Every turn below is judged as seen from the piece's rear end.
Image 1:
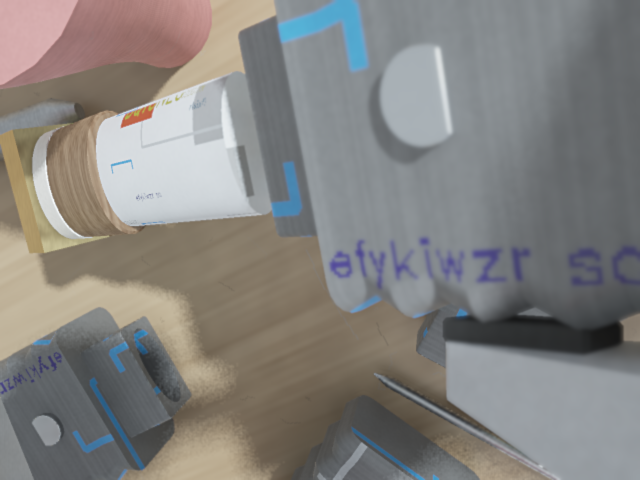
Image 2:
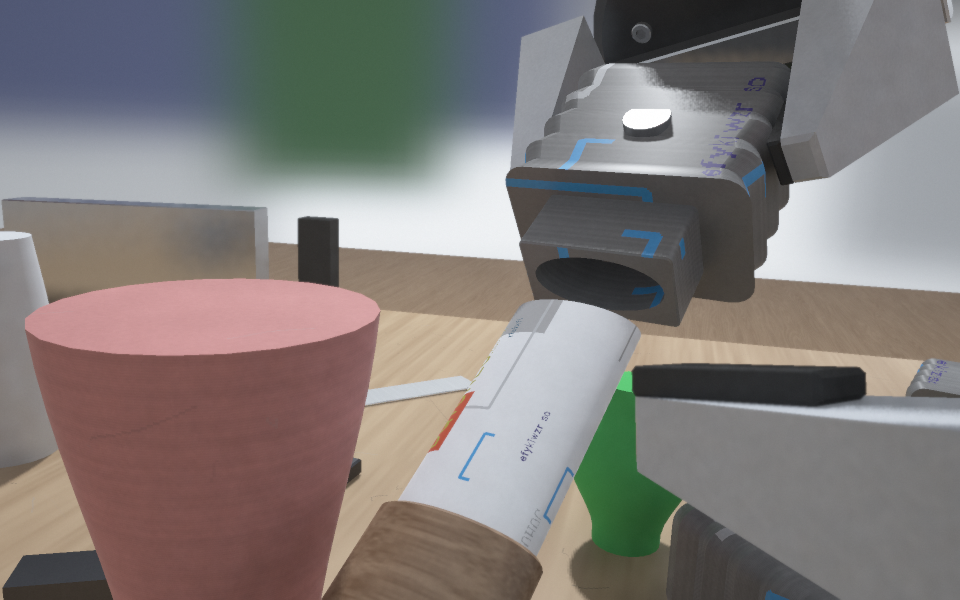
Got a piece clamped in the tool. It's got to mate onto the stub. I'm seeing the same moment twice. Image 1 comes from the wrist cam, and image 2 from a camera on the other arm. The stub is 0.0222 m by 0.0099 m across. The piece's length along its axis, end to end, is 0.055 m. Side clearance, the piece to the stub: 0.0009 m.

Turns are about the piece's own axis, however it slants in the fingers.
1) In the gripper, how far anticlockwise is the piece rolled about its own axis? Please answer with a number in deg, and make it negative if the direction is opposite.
15
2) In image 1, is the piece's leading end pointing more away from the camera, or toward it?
Away
